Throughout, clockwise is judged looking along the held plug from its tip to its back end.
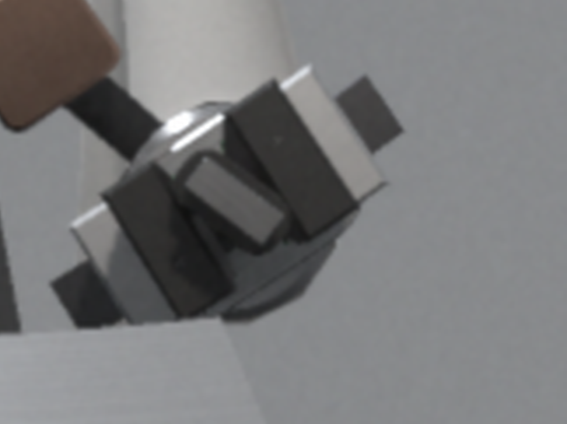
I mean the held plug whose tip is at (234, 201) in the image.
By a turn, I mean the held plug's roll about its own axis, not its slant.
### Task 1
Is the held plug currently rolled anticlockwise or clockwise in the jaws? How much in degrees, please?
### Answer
Anticlockwise, 19°

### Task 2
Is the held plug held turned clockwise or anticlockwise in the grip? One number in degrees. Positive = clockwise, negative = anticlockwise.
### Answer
-19
